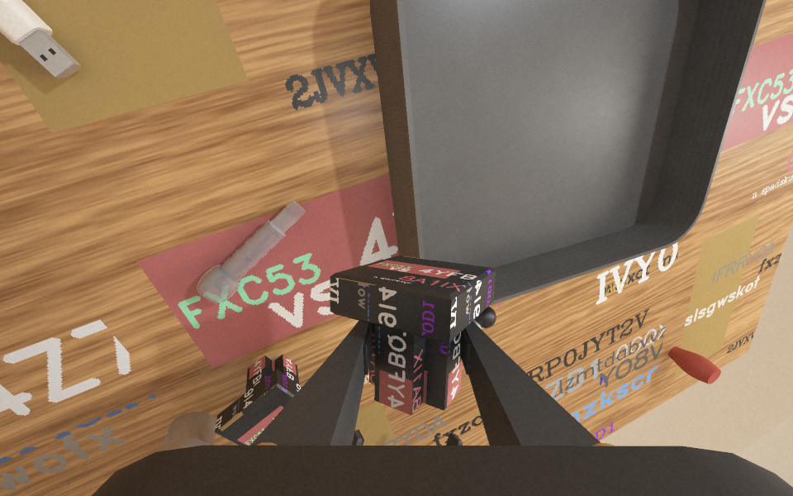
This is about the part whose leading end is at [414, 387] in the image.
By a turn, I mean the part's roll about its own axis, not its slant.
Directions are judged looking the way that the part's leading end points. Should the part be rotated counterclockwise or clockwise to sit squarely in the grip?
counterclockwise

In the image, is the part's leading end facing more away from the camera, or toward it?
away

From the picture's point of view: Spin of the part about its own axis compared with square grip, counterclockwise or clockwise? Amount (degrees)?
clockwise, 30°

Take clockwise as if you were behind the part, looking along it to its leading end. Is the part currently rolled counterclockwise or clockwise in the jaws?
clockwise
